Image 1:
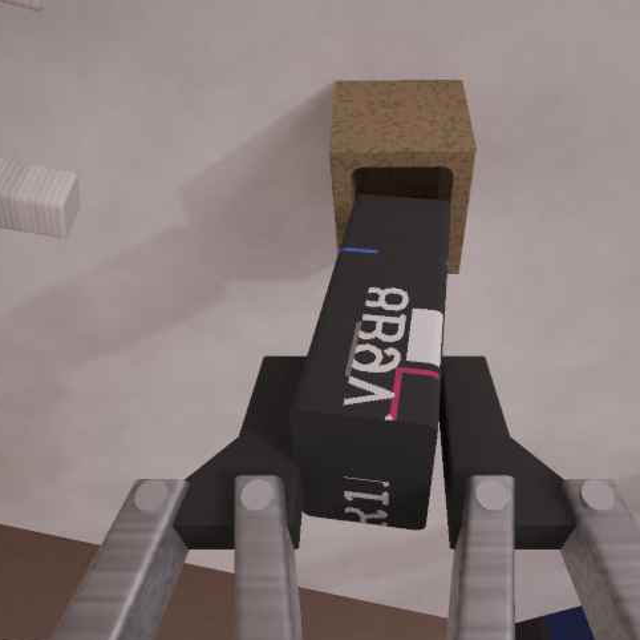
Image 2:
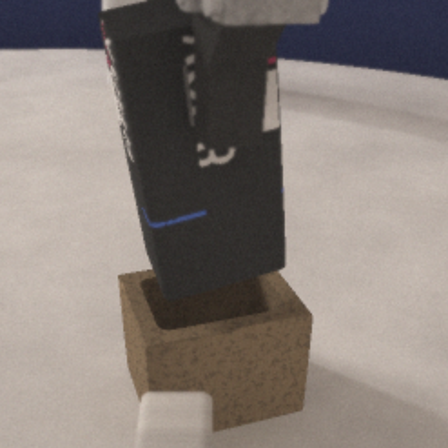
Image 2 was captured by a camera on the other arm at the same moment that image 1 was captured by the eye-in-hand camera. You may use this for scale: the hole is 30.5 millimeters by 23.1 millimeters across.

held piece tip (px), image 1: (400, 250)
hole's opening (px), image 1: (400, 219)
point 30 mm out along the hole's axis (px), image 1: (405, 317)
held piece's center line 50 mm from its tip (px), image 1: (370, 431)
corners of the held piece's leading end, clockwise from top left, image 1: (354, 193), (452, 201), (441, 302), (355, 293)
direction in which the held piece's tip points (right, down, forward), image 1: [0.13, -0.63, 0.77]
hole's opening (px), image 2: (210, 293)
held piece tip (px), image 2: (214, 256)
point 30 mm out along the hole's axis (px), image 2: (209, 175)
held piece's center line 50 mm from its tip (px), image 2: (187, 49)
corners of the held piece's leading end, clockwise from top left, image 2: (144, 247), (255, 217), (288, 267), (166, 303)
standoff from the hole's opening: 10 mm
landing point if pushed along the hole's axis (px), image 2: (214, 293)
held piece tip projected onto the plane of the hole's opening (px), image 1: (399, 222)

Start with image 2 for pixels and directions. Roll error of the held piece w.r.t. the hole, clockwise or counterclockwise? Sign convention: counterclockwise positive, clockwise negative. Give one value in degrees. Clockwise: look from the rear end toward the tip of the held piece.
-1

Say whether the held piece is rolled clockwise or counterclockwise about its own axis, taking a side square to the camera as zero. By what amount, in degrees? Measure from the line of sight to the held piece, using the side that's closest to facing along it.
counterclockwise, 13°

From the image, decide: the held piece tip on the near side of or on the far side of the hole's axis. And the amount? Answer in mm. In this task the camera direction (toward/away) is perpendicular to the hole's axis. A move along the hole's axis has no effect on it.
0 mm

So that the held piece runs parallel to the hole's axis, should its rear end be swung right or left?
right

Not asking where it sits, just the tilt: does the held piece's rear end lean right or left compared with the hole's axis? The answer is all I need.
left

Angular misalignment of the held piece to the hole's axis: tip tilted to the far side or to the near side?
far side

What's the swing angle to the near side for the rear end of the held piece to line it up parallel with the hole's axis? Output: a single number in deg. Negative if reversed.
-10

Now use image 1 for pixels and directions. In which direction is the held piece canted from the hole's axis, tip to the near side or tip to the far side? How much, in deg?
far side, 9°

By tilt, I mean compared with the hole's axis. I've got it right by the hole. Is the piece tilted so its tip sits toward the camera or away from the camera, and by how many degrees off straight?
Tip away from the camera, 9°

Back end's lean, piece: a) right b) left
b

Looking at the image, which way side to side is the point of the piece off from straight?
Right
